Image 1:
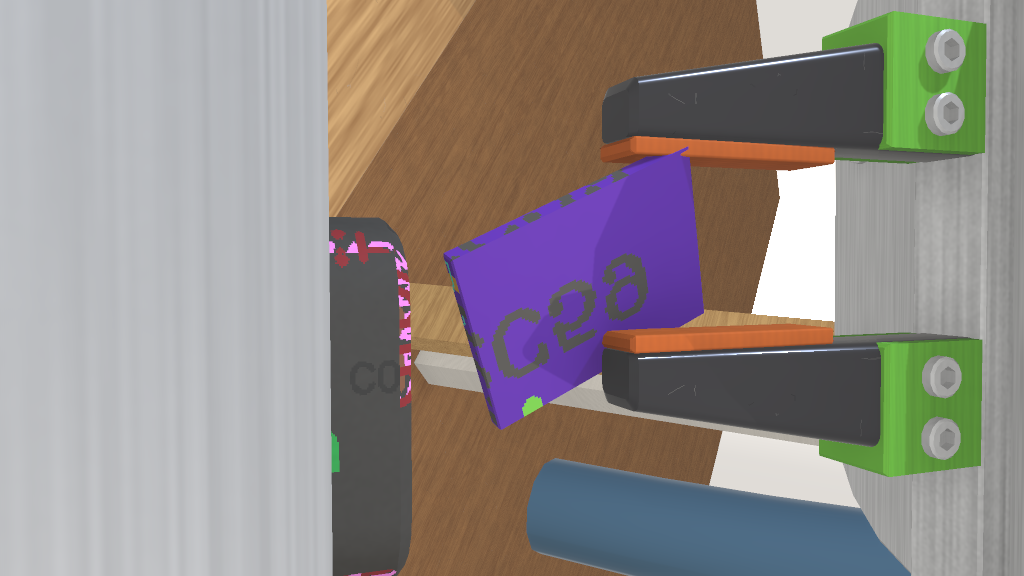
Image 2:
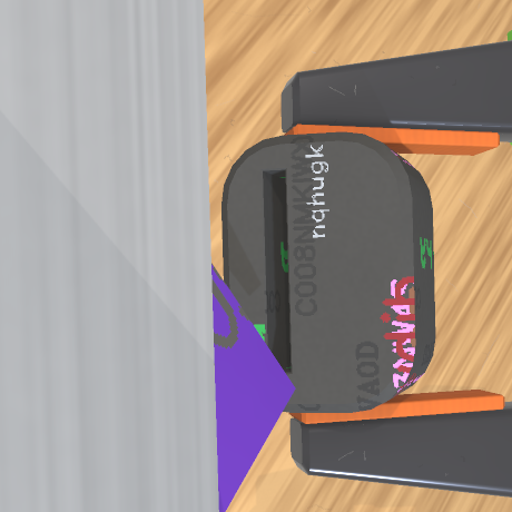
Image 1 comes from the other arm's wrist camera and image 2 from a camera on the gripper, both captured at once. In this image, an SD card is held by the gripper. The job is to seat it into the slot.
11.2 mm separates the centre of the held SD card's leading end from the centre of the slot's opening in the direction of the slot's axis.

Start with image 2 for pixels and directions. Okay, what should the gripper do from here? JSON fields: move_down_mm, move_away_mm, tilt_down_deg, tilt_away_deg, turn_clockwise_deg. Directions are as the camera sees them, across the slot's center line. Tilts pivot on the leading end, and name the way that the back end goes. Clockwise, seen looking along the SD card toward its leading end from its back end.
{"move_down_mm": -3.9, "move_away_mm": -1.5, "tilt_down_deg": -24, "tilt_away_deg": -1, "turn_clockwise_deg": 24}
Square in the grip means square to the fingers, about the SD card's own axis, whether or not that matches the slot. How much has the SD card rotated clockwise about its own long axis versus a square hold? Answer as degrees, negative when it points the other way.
-23.4
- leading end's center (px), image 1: (472, 347)
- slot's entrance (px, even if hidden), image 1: (375, 389)
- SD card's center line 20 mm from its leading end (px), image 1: (615, 272)
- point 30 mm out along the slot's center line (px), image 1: (628, 375)
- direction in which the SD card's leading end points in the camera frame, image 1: [-0.84, 0.43, -0.34]
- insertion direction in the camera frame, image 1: [-0.94, 0.01, -0.35]
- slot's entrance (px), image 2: (276, 271)
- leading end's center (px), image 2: (231, 305)
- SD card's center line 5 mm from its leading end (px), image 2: (214, 325)
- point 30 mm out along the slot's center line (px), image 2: (168, 267)
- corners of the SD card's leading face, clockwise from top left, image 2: (162, 217), (177, 209), (296, 387), (281, 393)
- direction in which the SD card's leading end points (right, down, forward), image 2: [0.19, -0.45, 0.87]
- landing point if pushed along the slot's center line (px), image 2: (265, 303)
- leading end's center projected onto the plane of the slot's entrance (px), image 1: (372, 352)
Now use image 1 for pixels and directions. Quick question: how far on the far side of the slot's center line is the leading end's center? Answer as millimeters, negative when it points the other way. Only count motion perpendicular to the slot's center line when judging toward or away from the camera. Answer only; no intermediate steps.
1.0
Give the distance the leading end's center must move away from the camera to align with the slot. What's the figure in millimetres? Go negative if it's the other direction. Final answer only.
-1.0
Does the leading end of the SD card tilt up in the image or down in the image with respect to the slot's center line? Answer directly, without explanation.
down
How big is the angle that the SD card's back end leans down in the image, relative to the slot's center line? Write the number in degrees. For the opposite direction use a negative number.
-24.5
